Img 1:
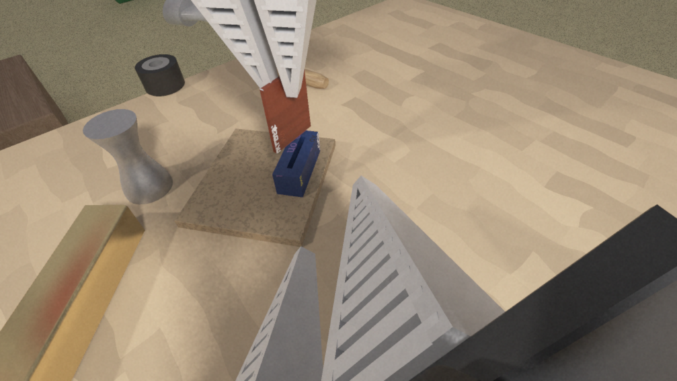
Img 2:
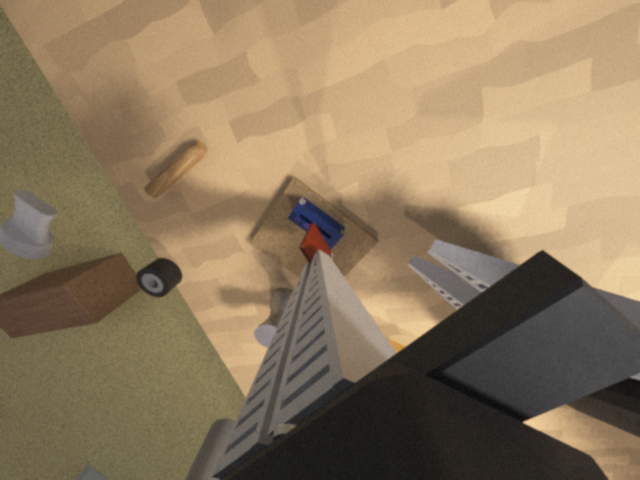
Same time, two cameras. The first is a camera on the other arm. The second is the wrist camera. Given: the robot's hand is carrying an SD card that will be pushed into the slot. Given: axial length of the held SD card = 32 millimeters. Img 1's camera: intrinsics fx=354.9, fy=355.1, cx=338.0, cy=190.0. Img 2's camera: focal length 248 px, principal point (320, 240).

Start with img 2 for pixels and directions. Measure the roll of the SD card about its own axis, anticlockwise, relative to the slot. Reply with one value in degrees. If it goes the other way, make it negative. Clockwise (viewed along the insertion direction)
-24

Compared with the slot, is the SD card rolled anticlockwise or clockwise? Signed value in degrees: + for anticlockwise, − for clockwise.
-24

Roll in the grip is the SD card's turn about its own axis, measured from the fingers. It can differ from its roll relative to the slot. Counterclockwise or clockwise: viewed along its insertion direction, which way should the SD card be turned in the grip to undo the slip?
It should be turned counterclockwise in the grip.

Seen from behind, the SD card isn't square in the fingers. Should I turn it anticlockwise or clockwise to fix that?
anticlockwise

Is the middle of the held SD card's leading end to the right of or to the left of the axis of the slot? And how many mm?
right, 6.7 mm

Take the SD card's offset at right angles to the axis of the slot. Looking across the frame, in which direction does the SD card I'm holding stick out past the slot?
To the right.
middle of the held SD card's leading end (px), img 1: (293, 139)
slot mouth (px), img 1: (296, 151)
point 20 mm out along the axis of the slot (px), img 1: (291, 118)
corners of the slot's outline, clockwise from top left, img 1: (300, 136), (305, 136), (292, 168), (286, 168)
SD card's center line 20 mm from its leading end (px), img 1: (286, 101)
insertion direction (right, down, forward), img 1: [0.04, 0.68, 0.73]
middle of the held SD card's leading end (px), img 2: (322, 239)
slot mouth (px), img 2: (315, 226)
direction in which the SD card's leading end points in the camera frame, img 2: [0.14, -0.42, 0.90]
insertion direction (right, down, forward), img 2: [0.14, -0.42, 0.90]
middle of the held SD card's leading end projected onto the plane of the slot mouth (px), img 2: (325, 230)
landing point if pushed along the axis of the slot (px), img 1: (296, 160)
